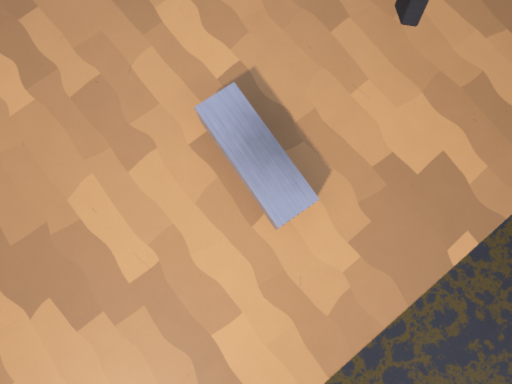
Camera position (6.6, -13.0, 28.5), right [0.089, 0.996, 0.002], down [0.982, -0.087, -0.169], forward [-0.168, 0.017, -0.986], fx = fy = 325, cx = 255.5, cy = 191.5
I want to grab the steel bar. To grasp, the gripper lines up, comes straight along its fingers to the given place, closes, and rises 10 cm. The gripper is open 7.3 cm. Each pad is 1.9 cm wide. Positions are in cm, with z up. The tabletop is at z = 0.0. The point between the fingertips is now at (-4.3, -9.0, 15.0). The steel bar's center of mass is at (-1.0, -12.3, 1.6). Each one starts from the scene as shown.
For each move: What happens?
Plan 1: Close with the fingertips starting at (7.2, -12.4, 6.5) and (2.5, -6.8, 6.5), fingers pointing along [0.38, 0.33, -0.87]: The fingers miss it, and close on air.
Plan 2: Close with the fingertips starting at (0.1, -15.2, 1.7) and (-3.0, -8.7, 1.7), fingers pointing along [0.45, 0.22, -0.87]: It's held firmly, and lifts cleanly.
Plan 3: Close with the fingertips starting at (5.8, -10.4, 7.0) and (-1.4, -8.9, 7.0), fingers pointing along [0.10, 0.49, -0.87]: The fingers miss it, and close on air.
